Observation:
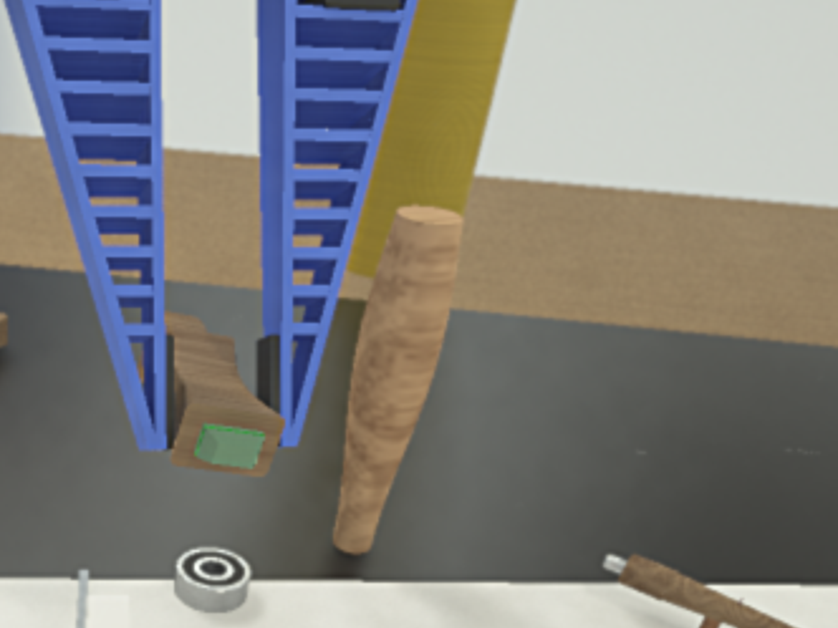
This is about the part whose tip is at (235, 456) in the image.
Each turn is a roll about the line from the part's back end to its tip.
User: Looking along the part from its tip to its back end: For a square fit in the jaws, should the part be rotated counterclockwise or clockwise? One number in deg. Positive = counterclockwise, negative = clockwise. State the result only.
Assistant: 10
